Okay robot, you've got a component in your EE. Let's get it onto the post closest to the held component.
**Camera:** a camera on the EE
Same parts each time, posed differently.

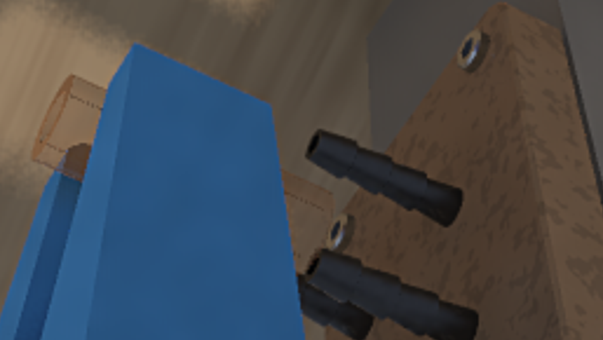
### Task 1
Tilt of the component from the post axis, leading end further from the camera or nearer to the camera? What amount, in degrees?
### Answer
0 deg
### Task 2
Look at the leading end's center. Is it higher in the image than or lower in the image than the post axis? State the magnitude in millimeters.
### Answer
higher, 2.5 mm
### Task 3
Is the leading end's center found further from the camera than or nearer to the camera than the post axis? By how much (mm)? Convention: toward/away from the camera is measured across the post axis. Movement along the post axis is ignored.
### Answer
nearer, 1.6 mm
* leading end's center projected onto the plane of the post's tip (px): [329, 240]

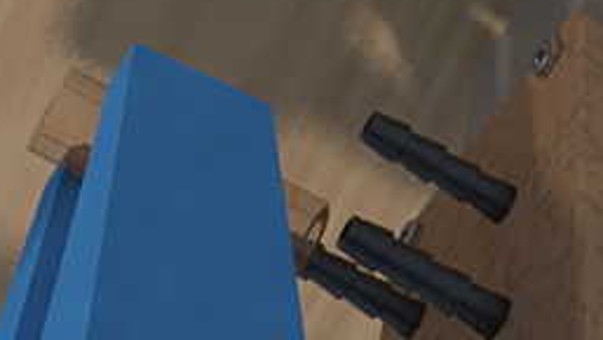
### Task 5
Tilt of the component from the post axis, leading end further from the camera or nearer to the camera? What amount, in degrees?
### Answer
further, 1 deg
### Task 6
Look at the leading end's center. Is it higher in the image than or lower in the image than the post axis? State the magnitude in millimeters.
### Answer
lower, 2.5 mm
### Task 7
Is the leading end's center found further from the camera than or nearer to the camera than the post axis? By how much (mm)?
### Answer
nearer, 2.5 mm
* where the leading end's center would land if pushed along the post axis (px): [336, 260]

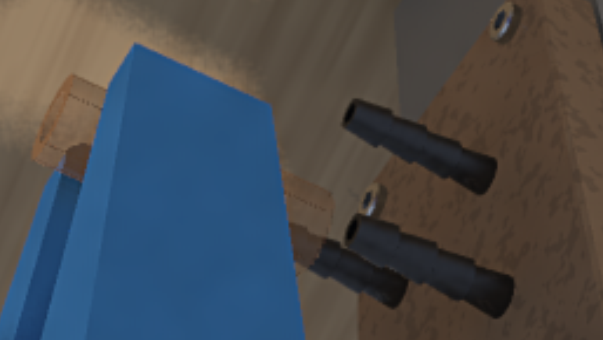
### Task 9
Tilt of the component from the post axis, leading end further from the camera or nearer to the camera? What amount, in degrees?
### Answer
0 deg
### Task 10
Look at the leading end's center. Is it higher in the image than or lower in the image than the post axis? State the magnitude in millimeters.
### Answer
lower, 1.7 mm
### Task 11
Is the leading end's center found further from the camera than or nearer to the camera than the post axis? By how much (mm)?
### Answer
nearer, 2.6 mm
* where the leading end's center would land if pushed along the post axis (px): [353, 251]

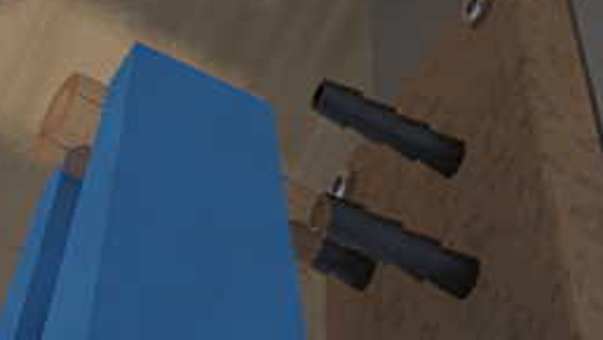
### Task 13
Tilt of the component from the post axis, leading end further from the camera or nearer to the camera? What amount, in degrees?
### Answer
further, 3 deg
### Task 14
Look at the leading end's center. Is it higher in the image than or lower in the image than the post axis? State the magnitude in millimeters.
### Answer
lower, 2.7 mm
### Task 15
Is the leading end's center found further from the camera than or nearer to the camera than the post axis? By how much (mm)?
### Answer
nearer, 2.0 mm
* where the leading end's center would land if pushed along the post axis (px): [312, 240]

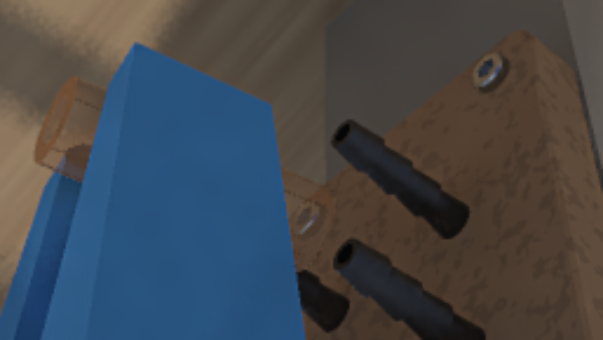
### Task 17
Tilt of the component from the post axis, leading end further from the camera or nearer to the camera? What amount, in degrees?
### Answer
nearer, 4 deg
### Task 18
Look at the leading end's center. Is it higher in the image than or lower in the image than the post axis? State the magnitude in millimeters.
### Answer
lower, 0.1 mm
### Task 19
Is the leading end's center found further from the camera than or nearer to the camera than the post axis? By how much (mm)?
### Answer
further, 0.2 mm
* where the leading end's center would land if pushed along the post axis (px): [344, 254]

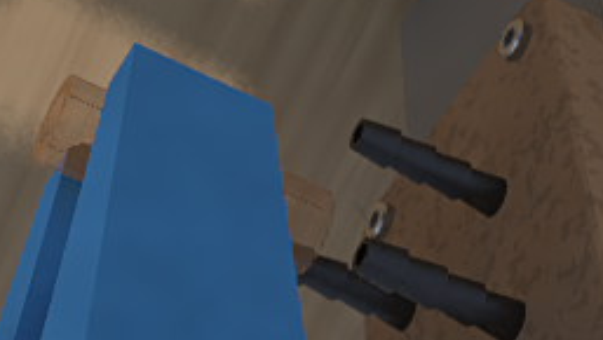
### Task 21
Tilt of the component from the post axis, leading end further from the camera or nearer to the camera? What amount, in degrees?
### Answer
0 deg
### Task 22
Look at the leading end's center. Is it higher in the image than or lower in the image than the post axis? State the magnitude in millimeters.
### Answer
0.0 mm
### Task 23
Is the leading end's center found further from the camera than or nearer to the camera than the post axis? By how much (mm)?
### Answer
0.0 mm
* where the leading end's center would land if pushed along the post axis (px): [361, 254]

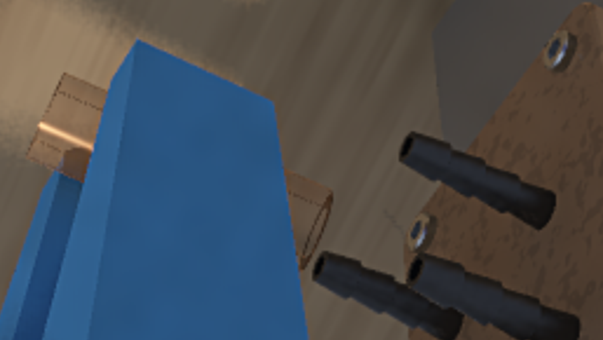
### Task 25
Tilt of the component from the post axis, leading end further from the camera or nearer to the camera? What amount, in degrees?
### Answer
nearer, 10 deg
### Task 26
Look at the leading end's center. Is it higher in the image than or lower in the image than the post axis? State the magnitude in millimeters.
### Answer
lower, 0.6 mm
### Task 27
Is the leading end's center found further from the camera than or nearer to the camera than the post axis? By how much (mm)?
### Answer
nearer, 1.0 mm
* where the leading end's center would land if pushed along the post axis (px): [417, 277]

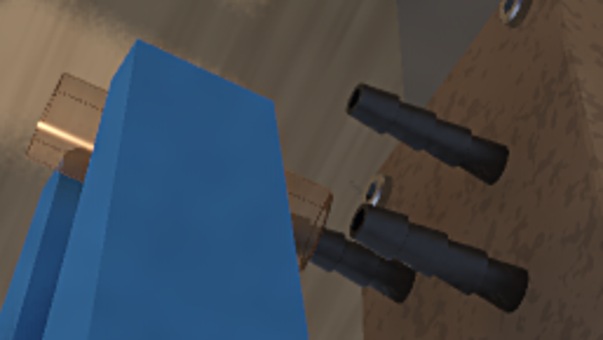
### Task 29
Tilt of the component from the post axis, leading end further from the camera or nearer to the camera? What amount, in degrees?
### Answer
nearer, 11 deg
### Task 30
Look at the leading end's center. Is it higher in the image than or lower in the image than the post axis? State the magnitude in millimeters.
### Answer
lower, 2.5 mm
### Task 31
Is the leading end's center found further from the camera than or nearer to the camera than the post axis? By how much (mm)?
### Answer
further, 1.9 mm
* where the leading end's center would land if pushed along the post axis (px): [340, 244]
